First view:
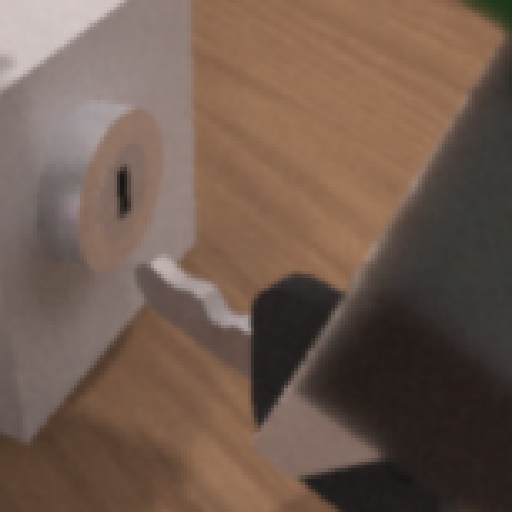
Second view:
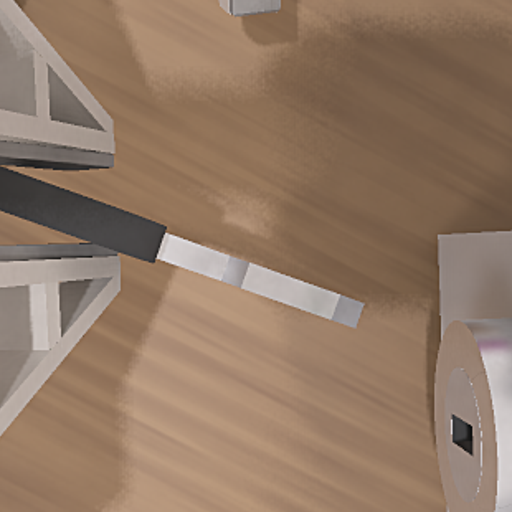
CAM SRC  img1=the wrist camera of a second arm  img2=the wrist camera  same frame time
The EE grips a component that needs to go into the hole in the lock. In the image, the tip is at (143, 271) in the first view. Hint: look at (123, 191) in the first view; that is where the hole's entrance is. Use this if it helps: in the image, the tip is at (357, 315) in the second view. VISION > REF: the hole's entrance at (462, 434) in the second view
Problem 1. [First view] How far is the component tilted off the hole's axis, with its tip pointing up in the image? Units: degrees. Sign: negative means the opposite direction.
13

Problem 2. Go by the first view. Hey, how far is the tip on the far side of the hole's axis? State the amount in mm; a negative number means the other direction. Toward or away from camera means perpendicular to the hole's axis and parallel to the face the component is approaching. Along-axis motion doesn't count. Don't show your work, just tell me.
-8.2

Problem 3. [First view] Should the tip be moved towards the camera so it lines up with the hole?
no

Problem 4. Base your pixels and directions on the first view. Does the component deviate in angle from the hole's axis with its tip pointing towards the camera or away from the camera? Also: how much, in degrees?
18° away

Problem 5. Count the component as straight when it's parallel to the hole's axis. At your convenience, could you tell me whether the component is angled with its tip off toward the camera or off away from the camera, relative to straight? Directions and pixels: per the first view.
Away
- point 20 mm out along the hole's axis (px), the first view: (261, 228)
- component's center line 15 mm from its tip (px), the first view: (226, 328)
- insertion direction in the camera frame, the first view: [-0.88, -0.24, 0.40]
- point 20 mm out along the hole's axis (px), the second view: (259, 444)
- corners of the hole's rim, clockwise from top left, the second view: (451, 413), (472, 426), (473, 456), (452, 441)
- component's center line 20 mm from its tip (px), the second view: (167, 247)
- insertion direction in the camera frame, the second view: [1.00, -0.04, 0.03]
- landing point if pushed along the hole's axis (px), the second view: (454, 310)
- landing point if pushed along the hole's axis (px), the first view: (76, 251)

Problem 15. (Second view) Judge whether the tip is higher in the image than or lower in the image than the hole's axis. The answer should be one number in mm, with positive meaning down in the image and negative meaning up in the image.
-12.2

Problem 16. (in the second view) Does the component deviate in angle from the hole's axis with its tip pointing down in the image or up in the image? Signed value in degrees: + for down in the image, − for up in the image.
22

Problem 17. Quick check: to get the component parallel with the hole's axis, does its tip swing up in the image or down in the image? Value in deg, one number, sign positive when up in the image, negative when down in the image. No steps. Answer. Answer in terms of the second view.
22
